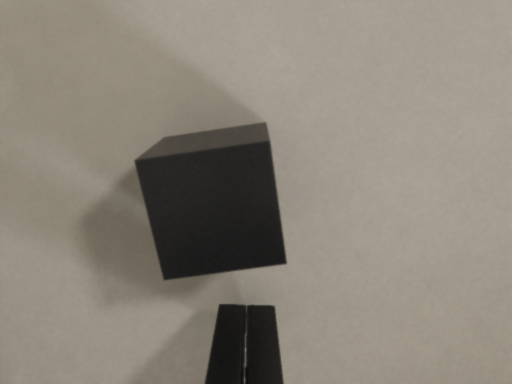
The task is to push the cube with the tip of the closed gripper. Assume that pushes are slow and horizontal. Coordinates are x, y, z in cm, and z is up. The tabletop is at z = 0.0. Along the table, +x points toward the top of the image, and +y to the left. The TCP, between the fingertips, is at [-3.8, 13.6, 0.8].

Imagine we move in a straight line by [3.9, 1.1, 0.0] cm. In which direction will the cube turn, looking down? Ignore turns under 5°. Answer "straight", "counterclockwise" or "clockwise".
clockwise
